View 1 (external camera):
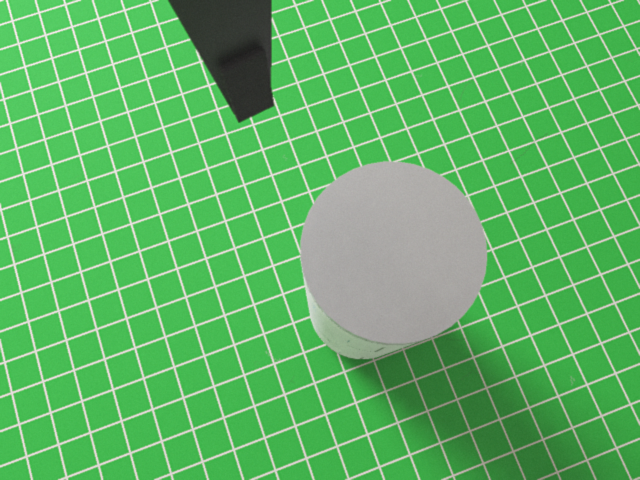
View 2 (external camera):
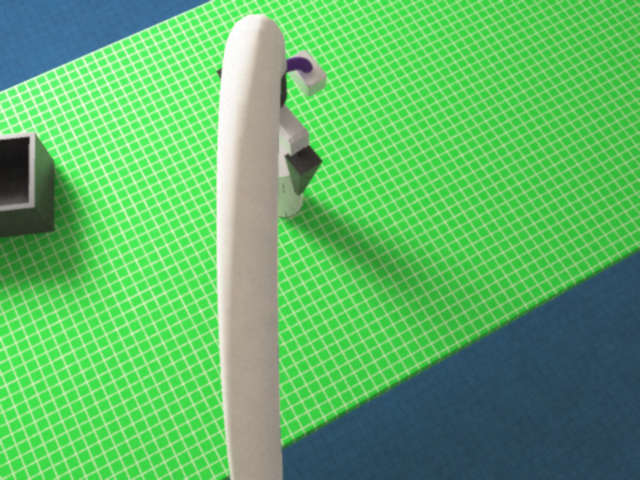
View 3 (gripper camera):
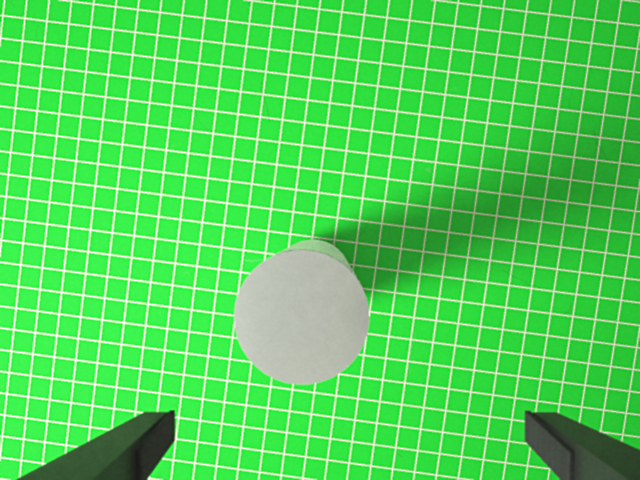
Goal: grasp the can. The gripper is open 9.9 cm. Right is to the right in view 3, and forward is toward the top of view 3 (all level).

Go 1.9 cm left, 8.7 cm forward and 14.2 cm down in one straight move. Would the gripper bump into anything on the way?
No
